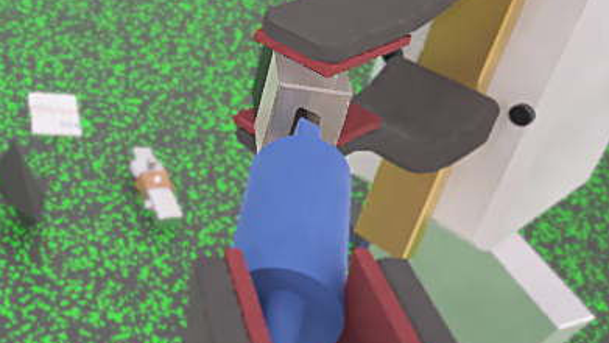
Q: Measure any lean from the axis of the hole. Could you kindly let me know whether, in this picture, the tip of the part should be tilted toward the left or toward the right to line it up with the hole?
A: The tip should be tilted toward the left.
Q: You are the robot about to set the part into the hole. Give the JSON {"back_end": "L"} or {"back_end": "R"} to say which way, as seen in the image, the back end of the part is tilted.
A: {"back_end": "L"}
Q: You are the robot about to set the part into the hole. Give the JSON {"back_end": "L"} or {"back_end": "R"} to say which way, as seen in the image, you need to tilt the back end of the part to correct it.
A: {"back_end": "R"}
